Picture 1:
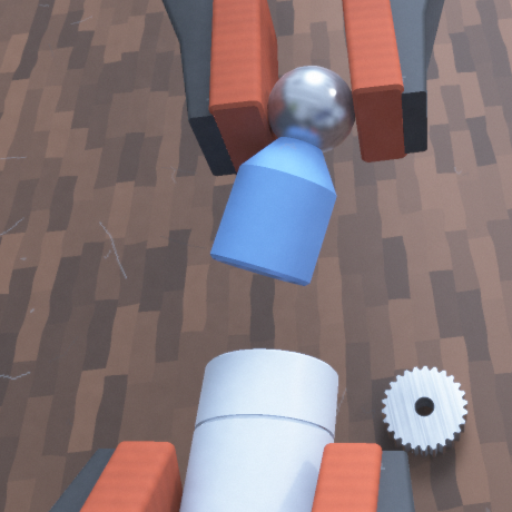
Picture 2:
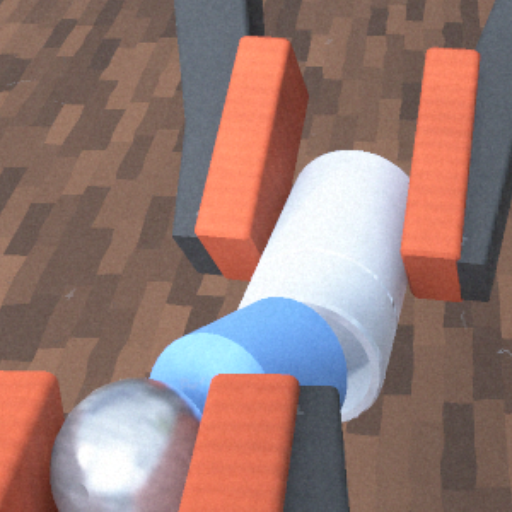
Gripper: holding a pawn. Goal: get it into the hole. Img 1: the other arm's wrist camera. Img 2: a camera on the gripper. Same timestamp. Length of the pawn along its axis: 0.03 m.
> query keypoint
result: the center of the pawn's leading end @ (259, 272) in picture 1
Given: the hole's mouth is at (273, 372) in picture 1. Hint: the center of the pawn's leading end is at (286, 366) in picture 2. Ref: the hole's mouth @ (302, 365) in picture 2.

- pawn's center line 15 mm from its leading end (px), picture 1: (293, 168)
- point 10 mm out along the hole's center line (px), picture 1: (281, 305)
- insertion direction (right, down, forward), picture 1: [-0.02, 0.83, -0.55]
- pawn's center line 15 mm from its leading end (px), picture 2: (197, 421)
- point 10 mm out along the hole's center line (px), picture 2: (279, 433)
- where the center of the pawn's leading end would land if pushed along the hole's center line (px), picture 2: (311, 297)
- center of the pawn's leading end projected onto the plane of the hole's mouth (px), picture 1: (248, 347)

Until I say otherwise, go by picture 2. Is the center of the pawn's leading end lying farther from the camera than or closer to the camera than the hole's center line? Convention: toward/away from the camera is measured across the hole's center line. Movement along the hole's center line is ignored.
closer

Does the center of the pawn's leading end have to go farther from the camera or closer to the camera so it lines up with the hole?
farther

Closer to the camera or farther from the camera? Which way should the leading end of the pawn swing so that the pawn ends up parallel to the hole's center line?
closer

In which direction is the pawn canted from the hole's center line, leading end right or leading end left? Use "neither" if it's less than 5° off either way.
right

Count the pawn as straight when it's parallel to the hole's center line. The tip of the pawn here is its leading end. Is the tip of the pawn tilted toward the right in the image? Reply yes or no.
yes

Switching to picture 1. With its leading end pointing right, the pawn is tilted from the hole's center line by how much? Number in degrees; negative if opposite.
-10
